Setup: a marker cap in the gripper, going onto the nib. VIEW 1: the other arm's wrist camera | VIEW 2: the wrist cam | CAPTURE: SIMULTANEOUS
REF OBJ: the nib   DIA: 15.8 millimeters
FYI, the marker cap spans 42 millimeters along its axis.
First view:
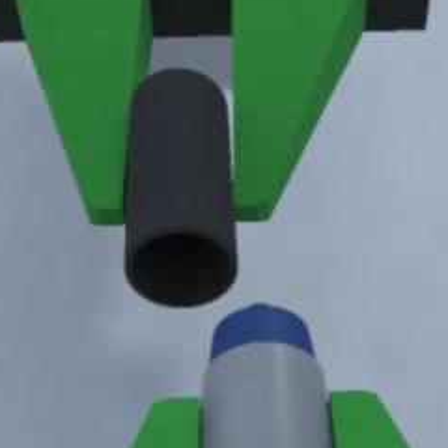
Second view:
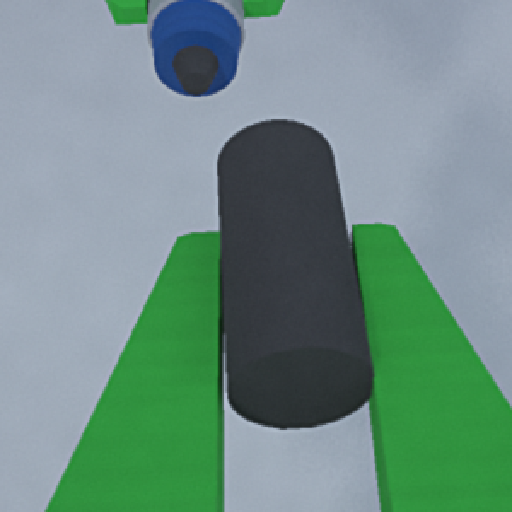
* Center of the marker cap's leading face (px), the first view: (181, 270)
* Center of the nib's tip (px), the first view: (259, 314)
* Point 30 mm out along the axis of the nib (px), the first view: (253, 186)
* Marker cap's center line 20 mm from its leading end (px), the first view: (180, 189)
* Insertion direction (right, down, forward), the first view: [0.03, 0.80, -0.60]
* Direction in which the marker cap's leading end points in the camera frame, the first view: [0.05, 0.82, -0.57]
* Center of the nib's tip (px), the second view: (195, 84)
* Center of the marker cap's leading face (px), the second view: (275, 164)
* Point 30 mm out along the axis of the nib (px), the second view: (194, 219)
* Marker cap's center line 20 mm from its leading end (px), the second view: (286, 258)
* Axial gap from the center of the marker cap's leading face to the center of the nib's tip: 15 mm
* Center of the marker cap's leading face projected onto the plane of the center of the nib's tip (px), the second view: (270, 101)
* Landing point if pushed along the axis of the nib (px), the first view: (179, 339)
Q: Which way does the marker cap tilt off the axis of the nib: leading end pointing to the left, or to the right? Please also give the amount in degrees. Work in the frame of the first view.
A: 1° right
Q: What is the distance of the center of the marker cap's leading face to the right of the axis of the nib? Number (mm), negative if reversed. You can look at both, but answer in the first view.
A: -12
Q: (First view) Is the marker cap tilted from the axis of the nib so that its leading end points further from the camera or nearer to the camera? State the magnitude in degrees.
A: 2° further
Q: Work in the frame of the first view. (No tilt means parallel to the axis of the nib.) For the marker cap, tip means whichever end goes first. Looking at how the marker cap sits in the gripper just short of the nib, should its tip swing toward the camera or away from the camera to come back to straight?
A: Its tip should swing 2° toward the camera.
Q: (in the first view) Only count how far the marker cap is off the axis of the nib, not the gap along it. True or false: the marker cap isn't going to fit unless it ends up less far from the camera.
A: True
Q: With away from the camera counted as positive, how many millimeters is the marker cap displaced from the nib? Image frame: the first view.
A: 5 mm
